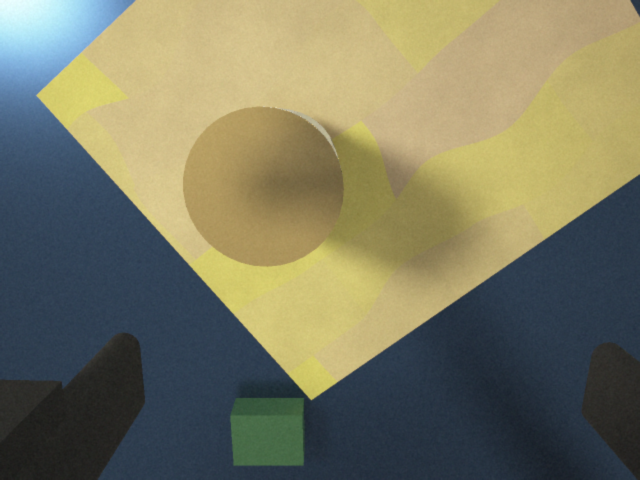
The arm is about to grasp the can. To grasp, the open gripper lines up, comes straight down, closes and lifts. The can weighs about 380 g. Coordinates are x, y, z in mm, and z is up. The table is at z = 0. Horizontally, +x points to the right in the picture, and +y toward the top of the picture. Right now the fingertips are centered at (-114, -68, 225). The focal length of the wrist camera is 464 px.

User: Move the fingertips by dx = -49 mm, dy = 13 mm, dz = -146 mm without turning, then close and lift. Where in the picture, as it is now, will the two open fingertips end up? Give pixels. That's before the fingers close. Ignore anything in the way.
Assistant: (154, 201) and (346, 205)

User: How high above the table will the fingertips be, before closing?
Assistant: 79 mm

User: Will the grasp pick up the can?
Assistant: Yes

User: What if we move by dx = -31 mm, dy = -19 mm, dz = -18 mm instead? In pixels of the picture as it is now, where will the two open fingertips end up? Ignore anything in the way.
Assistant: (67, 394) and (427, 401)

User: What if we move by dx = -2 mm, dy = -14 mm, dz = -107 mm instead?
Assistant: (229, 275) and (449, 279)

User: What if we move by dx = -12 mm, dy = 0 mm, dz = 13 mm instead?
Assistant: (64, 401) and (555, 411)

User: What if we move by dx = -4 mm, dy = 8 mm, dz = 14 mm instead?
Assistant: (97, 371) and (605, 381)
